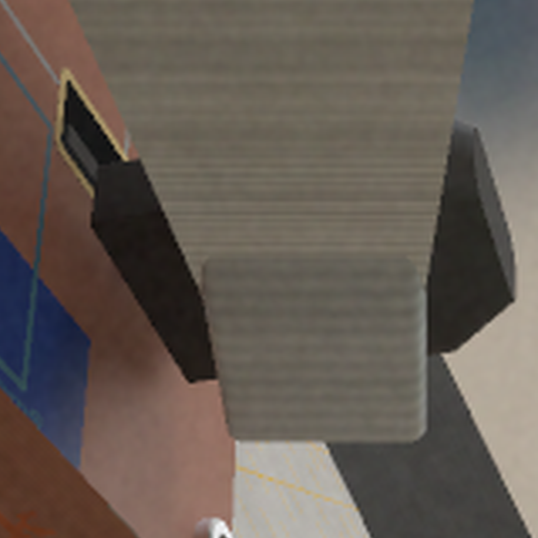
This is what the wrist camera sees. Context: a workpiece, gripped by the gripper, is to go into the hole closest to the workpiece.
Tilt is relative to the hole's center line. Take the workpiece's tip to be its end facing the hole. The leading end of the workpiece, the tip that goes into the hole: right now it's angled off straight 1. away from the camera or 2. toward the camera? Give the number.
2
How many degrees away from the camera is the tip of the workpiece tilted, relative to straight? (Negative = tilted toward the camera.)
-2°
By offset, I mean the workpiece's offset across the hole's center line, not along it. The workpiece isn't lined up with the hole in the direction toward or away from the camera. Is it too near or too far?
Too near
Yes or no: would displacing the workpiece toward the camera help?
No
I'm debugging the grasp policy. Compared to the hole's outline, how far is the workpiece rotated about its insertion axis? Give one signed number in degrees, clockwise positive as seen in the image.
3°
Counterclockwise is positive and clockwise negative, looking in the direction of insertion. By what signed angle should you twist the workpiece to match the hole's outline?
+3°
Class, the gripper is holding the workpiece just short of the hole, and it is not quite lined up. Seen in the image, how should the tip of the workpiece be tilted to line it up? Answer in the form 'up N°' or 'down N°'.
down 2°
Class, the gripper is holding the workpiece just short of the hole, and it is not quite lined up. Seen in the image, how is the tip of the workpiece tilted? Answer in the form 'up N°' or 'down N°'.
up 2°
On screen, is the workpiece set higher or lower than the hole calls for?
lower
